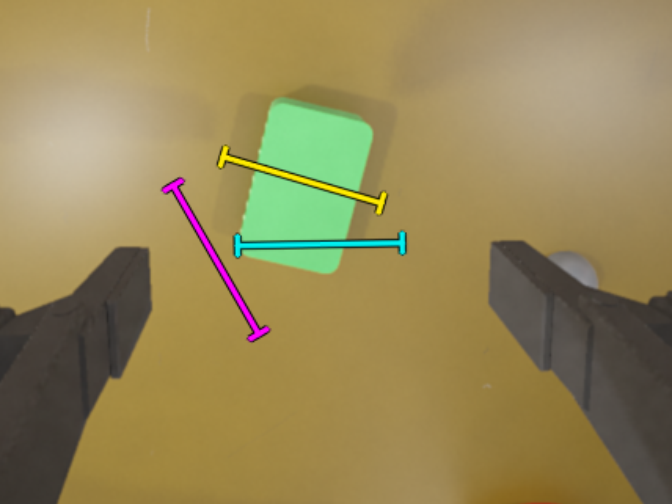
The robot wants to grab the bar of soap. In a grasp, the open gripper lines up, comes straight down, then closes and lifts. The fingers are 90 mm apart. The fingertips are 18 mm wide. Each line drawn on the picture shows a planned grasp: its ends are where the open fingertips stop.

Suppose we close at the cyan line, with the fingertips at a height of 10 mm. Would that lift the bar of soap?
Yes
